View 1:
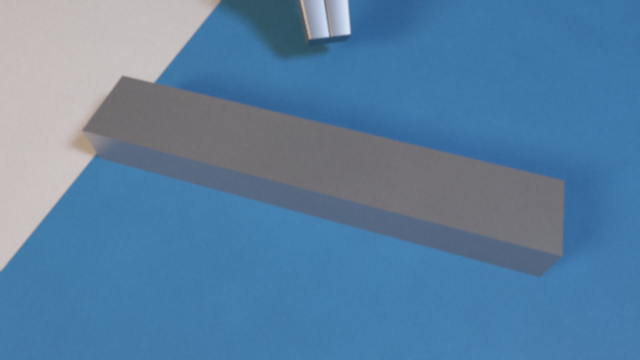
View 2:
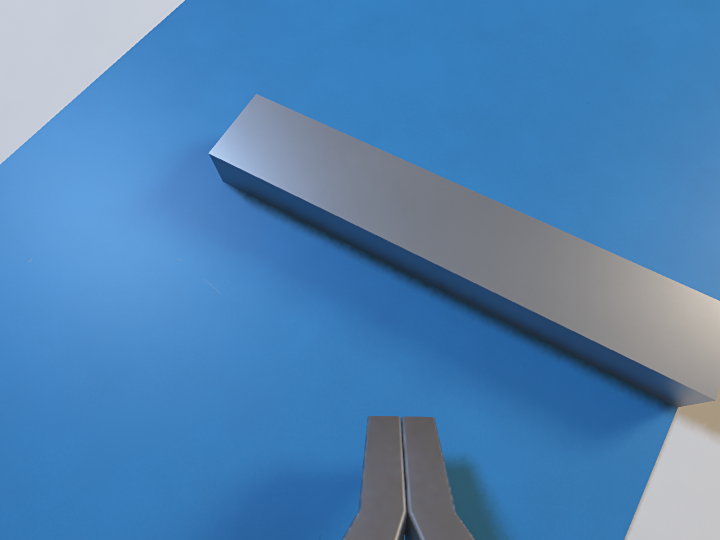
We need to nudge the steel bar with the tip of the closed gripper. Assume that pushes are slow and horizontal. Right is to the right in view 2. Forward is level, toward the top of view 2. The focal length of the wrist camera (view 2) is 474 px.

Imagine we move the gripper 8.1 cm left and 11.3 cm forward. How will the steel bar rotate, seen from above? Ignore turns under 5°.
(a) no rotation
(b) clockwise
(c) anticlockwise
a

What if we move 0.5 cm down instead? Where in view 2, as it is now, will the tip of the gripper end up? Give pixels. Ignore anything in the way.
(399, 433)

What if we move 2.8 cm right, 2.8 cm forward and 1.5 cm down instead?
(476, 349)

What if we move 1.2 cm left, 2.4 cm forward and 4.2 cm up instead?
(355, 311)

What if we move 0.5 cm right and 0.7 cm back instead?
(419, 458)

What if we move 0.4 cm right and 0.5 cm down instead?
(411, 432)
